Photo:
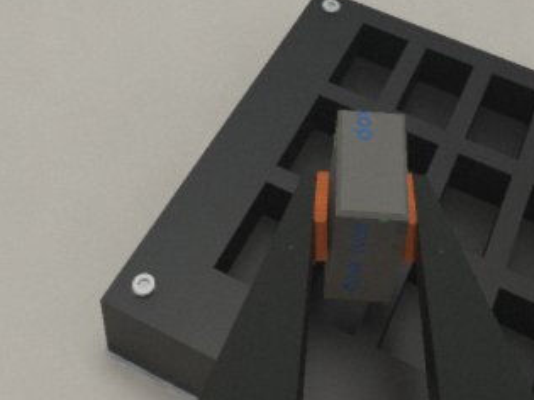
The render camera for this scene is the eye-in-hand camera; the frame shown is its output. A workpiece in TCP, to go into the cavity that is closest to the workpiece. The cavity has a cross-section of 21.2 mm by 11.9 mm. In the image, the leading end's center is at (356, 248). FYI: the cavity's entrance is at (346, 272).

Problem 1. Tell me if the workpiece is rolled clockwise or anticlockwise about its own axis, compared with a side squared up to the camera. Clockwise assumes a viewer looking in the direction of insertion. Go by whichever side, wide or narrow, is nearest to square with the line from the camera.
anticlockwise

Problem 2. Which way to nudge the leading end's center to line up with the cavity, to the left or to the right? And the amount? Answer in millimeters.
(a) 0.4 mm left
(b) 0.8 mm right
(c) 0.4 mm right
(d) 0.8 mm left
d

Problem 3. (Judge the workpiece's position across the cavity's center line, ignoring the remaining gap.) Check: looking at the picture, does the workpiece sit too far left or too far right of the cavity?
Too far right

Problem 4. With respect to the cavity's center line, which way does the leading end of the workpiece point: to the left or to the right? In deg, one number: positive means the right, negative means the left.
+2

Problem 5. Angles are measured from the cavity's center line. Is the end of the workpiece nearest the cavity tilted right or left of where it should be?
right

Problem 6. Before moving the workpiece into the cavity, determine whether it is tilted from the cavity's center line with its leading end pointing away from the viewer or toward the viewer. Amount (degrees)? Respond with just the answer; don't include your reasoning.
0 degrees

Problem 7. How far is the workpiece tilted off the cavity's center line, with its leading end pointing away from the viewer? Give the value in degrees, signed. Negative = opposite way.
0

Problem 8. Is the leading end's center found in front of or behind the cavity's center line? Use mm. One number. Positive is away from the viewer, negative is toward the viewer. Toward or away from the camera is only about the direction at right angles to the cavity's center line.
-0.4

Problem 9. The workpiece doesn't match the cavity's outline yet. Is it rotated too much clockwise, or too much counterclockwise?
It's rotated too much counterclockwise.

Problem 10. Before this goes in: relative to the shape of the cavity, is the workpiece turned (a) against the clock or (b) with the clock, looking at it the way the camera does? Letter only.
a

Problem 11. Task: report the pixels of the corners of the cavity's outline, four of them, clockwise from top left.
(340, 214), (396, 240), (353, 336), (292, 306)

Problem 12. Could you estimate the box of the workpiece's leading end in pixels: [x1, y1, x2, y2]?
[327, 200, 385, 300]

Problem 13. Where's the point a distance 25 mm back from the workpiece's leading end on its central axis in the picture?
(371, 163)

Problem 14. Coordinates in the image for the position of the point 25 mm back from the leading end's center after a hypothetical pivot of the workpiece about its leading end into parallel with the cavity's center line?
(376, 165)

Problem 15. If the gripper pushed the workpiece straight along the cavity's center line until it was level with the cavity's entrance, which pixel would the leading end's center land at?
(350, 275)

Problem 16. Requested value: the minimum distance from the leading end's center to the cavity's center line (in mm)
0.9 mm
